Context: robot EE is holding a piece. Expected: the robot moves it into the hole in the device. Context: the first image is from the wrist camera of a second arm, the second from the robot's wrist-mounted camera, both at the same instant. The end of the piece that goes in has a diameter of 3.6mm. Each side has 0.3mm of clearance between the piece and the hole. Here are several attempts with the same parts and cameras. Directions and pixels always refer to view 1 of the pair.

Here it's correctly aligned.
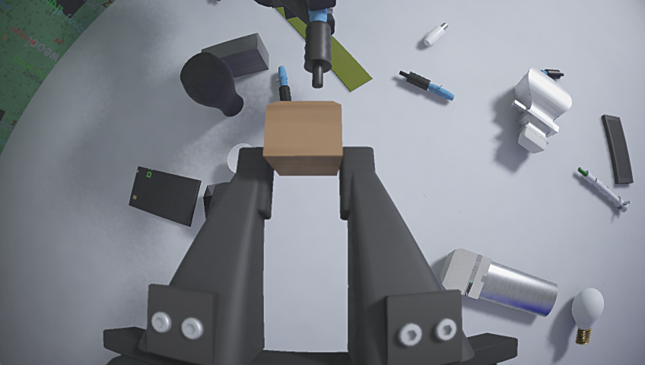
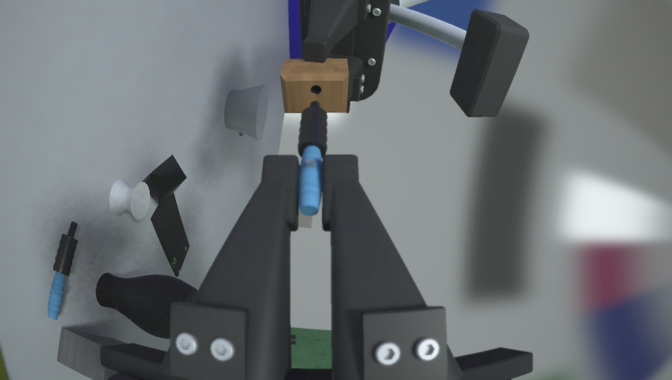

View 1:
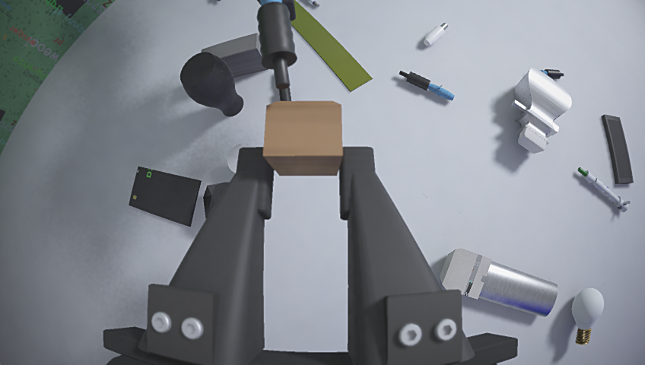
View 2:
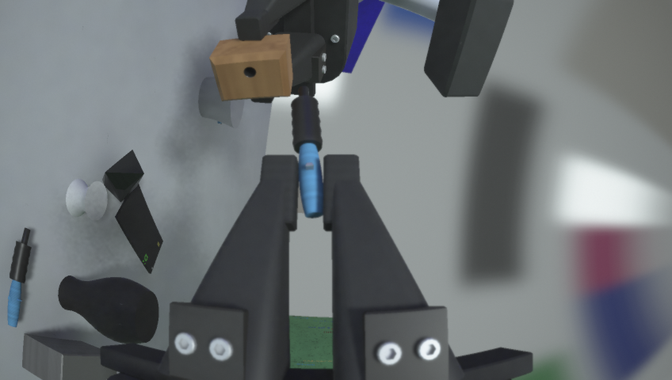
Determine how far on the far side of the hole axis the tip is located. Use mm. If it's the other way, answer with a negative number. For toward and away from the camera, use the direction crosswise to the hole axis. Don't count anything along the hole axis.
-17.4

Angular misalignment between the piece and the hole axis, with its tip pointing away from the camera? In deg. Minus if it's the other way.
3.9

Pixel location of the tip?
[283, 86]

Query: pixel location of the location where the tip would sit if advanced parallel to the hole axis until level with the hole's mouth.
[283, 88]

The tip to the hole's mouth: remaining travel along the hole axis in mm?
0.5 mm

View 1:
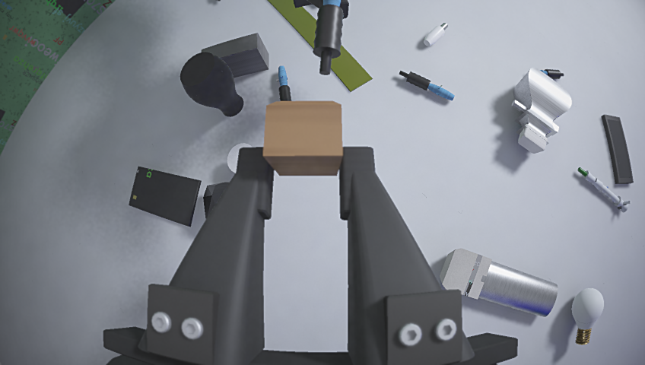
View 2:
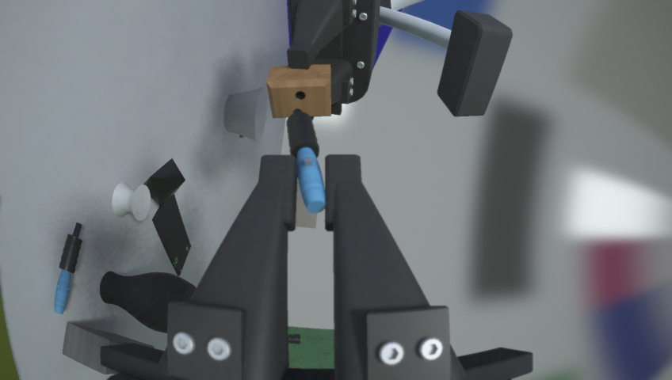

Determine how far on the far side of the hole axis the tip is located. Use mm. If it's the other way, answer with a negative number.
-0.3

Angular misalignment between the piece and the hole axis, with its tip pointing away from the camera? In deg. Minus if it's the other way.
10.6

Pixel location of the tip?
[324, 73]

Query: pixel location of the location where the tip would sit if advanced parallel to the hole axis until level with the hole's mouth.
[324, 115]

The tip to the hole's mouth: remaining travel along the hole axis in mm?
15.3 mm

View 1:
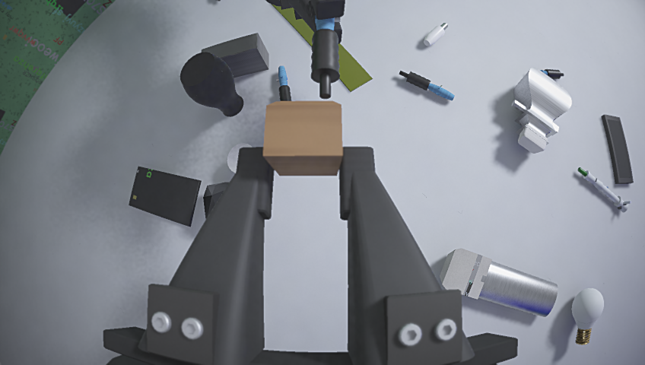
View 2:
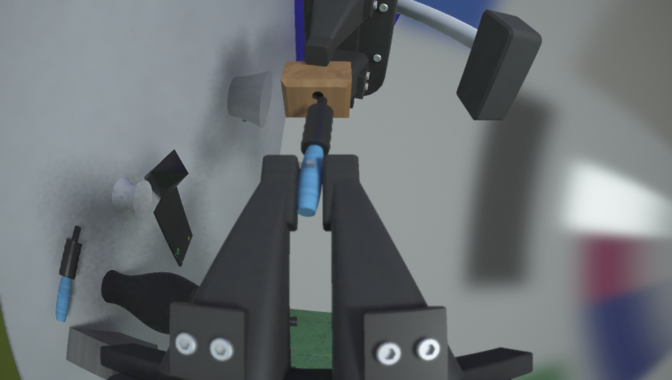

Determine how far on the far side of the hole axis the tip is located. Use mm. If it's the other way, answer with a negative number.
-2.1

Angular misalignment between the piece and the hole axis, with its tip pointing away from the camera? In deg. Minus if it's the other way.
-3.0

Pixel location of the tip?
[325, 96]

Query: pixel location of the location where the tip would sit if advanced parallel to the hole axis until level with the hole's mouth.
[325, 113]

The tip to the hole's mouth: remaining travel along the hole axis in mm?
5.7 mm

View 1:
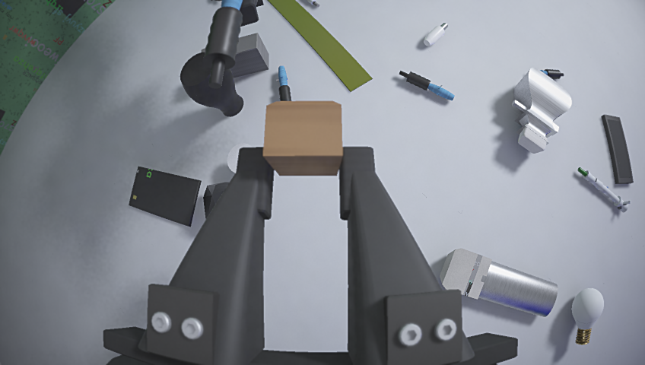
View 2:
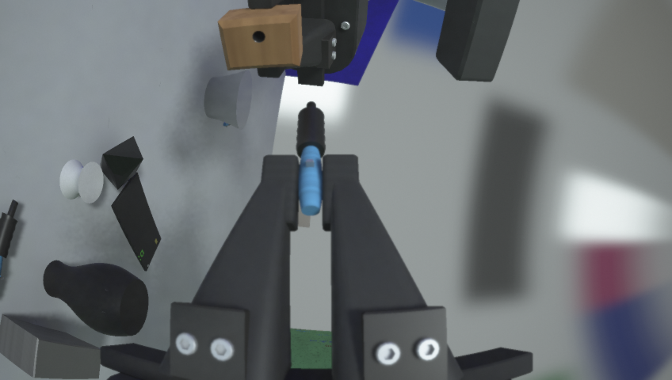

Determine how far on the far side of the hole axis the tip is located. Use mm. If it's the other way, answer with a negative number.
-10.6

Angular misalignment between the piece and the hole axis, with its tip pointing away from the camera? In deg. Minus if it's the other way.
2.2

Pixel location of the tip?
[214, 85]

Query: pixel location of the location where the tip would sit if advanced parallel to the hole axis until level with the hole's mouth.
[213, 94]

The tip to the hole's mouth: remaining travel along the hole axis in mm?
2.8 mm

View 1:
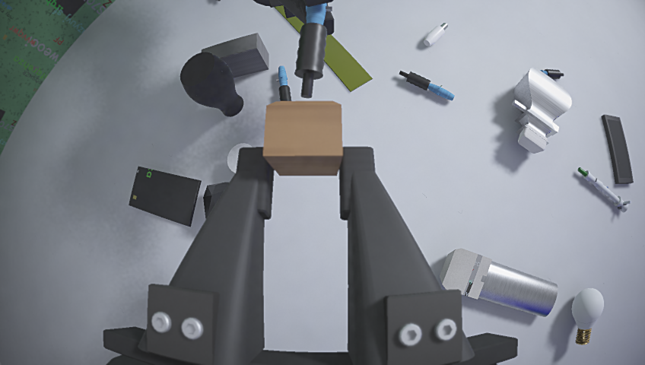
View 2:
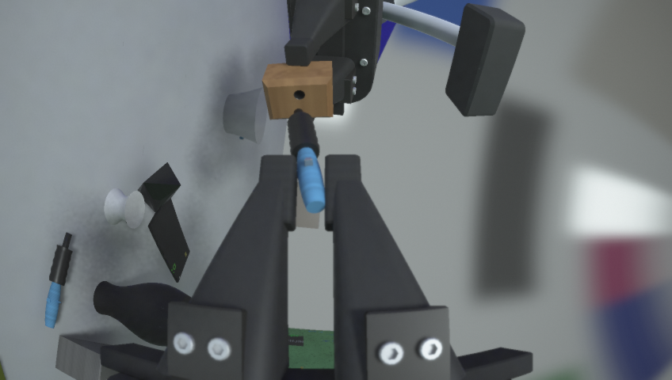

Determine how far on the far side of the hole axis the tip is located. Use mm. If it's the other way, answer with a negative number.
0.3

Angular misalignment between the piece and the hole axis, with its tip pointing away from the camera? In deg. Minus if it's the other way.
10.3

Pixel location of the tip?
[306, 96]

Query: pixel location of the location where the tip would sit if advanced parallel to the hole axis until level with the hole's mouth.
[305, 116]

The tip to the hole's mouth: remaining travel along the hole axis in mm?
6.8 mm
